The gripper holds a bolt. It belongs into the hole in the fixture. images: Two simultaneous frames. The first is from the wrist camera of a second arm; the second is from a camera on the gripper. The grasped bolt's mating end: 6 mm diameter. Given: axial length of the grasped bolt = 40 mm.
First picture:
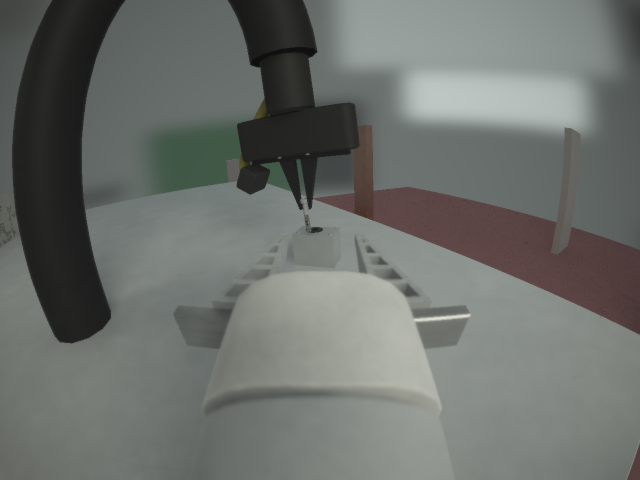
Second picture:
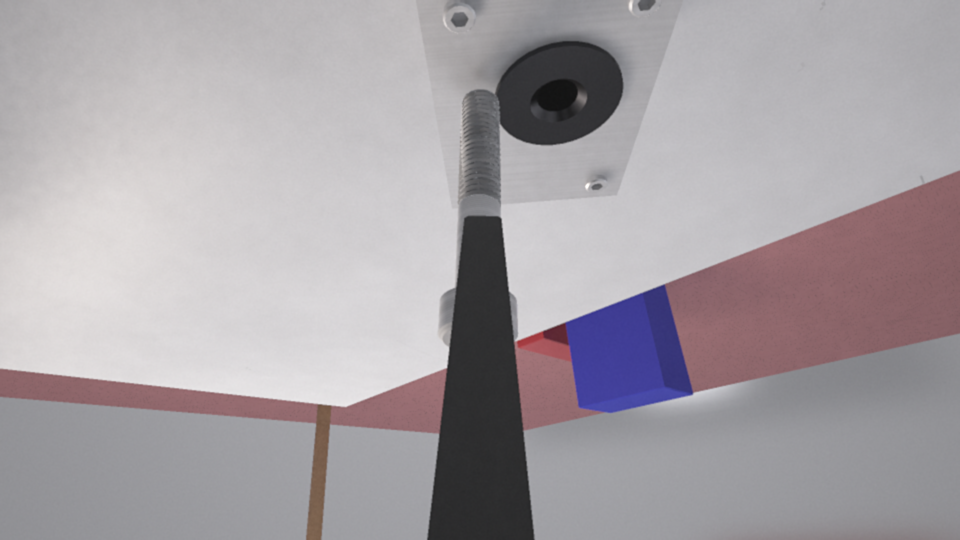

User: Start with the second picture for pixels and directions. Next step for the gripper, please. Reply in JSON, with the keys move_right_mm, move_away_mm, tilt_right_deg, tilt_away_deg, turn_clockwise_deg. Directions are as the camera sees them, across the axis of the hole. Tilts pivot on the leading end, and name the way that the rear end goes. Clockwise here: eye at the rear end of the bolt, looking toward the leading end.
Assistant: {"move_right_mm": 12.2, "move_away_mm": 4.3, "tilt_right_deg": 3, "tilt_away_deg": 4, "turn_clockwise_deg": 0}
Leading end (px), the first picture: [308, 230]
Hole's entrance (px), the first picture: [314, 229]
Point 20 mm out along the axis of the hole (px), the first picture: [313, 213]
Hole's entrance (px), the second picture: [558, 101]
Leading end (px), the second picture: [480, 103]
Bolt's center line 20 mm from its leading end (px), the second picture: [479, 203]
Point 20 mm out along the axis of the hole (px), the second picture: [577, 202]
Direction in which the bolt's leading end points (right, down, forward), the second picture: [0.01, -0.86, 0.51]
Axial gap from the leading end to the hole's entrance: 1.8 mm
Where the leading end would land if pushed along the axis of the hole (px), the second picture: [479, 95]
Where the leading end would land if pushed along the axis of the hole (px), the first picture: [308, 232]
